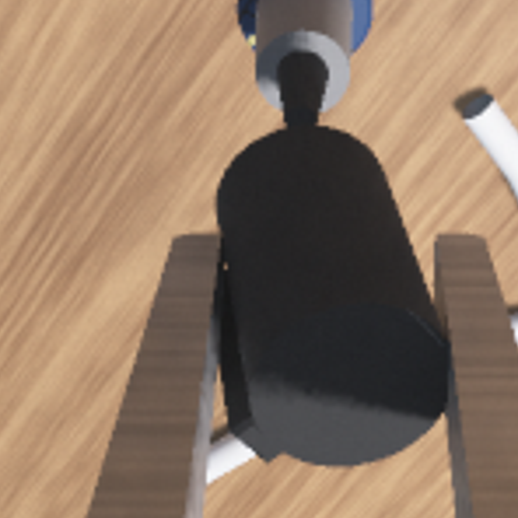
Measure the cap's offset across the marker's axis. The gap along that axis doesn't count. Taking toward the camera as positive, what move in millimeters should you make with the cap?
1.6 mm
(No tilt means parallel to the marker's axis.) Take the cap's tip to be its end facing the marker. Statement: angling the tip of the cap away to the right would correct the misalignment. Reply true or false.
true
